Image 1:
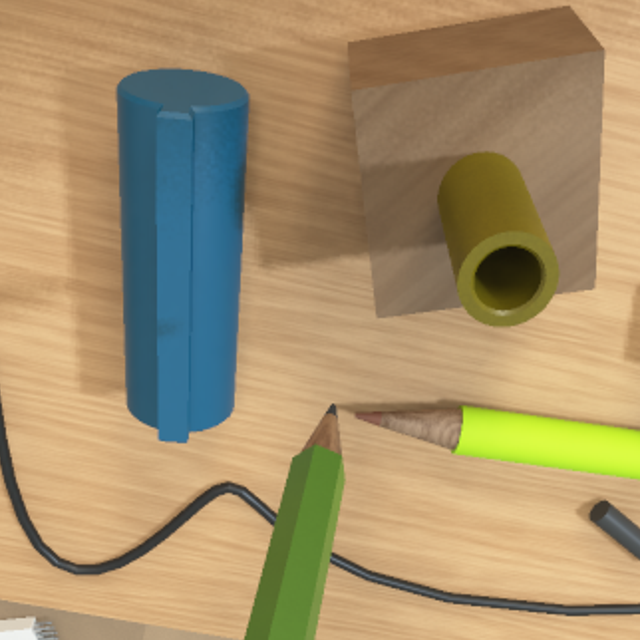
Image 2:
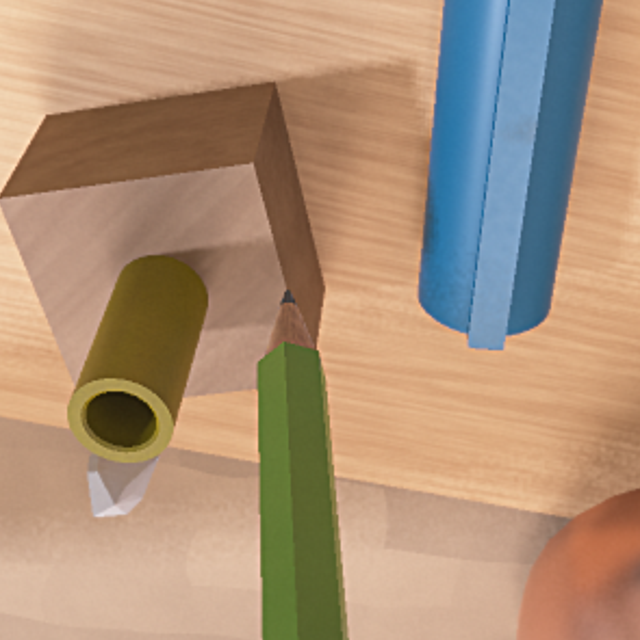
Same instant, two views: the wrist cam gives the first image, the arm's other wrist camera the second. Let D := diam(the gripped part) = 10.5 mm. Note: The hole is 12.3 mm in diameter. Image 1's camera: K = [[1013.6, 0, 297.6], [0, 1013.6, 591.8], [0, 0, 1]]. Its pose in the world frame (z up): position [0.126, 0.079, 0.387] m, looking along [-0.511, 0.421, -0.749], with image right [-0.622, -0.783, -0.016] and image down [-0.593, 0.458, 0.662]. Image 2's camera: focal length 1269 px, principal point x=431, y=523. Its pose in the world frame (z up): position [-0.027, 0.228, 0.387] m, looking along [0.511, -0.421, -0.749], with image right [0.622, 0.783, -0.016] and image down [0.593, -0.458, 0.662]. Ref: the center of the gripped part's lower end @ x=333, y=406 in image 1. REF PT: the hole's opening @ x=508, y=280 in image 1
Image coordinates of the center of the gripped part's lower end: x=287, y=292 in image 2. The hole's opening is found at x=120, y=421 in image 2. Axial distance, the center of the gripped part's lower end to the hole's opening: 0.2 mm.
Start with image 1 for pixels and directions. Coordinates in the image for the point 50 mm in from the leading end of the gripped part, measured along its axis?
x=296, y=565
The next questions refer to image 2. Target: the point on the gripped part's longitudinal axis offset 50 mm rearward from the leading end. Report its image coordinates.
x=298, y=493
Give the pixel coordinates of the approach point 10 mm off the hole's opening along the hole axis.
x=108, y=457
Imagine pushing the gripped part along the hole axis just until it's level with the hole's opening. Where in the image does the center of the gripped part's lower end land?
x=287, y=292
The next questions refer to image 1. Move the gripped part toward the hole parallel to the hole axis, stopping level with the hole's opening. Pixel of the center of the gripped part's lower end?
x=333, y=405
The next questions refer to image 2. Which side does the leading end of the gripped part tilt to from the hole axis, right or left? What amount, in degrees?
left, 7°
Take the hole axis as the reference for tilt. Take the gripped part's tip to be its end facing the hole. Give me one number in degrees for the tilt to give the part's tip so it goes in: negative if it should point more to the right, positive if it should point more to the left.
-7°
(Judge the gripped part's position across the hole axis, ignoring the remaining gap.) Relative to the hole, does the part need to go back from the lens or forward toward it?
Back from the lens, 35.0 mm.
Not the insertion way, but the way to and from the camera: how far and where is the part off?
35.0 mm too close to the camera
